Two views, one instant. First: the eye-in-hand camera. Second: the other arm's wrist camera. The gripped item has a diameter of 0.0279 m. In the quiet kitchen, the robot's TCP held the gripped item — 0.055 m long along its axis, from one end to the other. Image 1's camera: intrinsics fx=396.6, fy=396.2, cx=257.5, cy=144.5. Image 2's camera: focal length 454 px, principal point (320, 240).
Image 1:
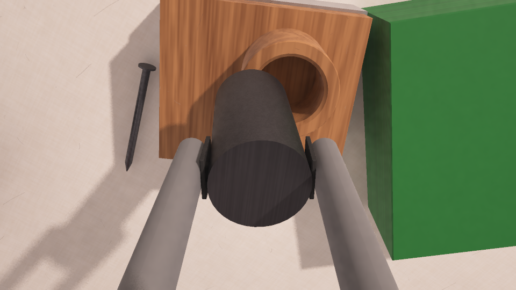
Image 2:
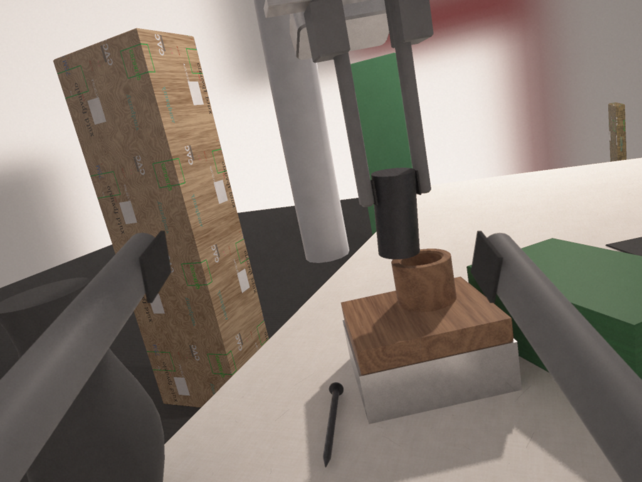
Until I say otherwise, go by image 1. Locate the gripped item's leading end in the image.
(251, 104)

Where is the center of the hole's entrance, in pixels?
(289, 92)

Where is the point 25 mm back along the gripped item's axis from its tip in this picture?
(254, 134)

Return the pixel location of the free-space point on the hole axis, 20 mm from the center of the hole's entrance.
(293, 109)

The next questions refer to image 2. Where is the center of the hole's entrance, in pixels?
(420, 257)

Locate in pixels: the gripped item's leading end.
(399, 251)

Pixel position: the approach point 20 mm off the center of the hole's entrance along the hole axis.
(416, 230)

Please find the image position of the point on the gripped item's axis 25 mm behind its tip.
(396, 216)

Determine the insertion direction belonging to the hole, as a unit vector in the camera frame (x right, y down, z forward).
[0.20, 0.95, 0.24]

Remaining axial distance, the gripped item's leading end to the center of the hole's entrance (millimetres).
9 mm

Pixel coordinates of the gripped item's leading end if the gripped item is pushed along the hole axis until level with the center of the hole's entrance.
(401, 263)

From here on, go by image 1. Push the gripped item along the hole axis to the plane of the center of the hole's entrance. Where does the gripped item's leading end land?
(251, 97)

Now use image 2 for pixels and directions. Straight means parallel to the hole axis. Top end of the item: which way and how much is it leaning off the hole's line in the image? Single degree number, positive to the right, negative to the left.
4°

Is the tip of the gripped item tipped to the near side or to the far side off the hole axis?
Far side

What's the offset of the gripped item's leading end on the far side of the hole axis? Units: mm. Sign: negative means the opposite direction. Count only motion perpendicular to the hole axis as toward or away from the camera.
-7

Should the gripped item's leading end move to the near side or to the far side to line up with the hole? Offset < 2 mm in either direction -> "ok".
Far side

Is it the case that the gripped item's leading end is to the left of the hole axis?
Yes

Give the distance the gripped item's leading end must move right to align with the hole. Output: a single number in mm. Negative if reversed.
14

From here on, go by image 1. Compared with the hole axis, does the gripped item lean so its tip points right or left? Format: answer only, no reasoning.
Left

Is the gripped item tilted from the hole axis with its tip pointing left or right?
Left
